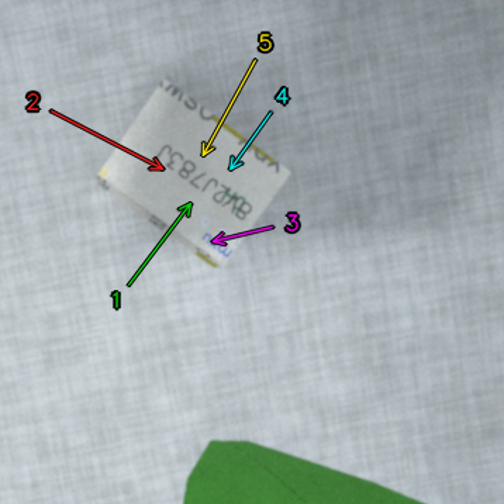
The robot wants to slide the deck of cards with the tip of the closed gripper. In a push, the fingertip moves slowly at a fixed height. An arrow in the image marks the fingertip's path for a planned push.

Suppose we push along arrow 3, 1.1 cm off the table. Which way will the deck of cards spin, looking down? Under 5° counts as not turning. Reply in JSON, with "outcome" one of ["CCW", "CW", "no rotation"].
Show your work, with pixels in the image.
The push goes from (272, 227) to (213, 241).
In the image, it goes mostly left.
The center of mass is at (190, 178).
The push's line passes below the center of mass.
Pushing left, below the center of mass, turns it clockwise.
Answer: {"outcome": "CW"}
